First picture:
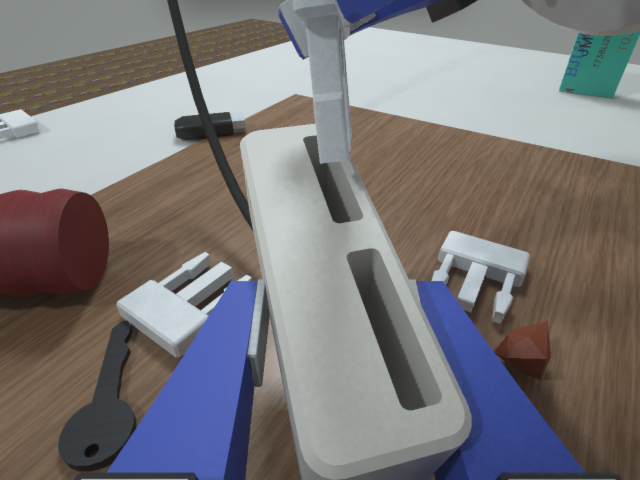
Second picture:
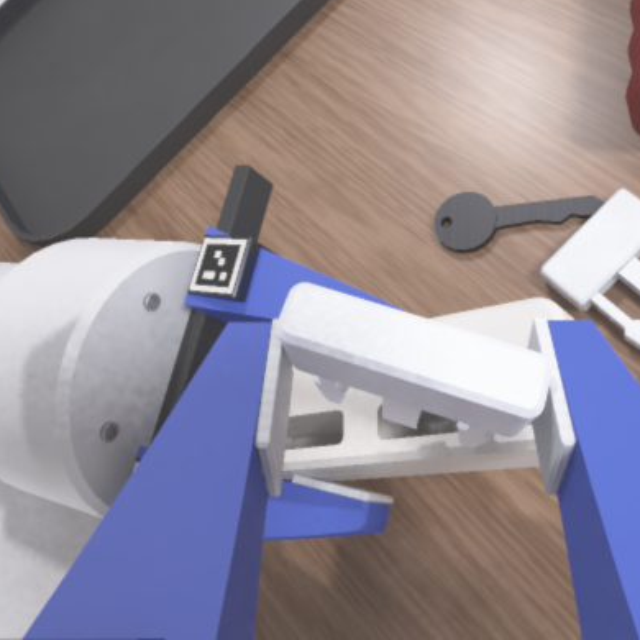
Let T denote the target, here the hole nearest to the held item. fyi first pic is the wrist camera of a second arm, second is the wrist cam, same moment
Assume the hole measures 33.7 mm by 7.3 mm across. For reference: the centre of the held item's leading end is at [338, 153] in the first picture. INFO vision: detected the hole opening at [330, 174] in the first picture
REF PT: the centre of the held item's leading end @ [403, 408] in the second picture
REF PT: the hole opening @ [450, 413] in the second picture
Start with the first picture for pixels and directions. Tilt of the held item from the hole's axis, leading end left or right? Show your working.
Leading end at [338, 153]
20 mm back along its center line: [329, 57]
If it were straight, that would be at [344, 67]
The difference has a component of 15.7 px left
At about 5.0 px/mm, that's 15.7 / 5.0 = 3.1 mm
Its back end leans asin(3.1 / 20) = 9° that way, so its leading end points right
Final answer: right
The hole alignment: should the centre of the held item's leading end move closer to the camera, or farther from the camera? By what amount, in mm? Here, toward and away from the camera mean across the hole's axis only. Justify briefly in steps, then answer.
The first picture: leading end at [338, 153], hole at [330, 174]
The second picture: leading end at [403, 408], hole at [450, 413]
Let g be the gap along the axis, d the offset away from the first picture's camera, and s the offset to the right in the first picture
s ≈ 1.6 mm
In the first picture it looks 4.7 mm out along the axis: 0.77 g + 0.64 d - 0.01 s = 4.7
In the second picture it looks 8.5 mm out along the axis: 0.47 g - 0.88 d - 0.08 s = 8.5
Solving: g = 9.9 mm, d = -4.5 mm
Final answer: farther, 4.5 mm
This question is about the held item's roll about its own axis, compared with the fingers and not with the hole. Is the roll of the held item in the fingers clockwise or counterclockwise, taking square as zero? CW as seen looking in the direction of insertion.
clockwise
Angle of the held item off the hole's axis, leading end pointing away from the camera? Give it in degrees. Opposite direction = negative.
-31
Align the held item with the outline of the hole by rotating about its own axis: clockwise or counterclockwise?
counterclockwise
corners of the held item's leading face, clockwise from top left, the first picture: [330, 148], [352, 145], [349, 160], [319, 163]
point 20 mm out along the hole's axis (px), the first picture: [334, 101]
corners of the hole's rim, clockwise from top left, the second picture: [377, 404], [531, 383], [535, 424], [377, 440]
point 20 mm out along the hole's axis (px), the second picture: [397, 395]
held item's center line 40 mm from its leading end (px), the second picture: [411, 350]
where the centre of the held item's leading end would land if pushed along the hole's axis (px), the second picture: [429, 417]
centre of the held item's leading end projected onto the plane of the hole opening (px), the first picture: [336, 186]
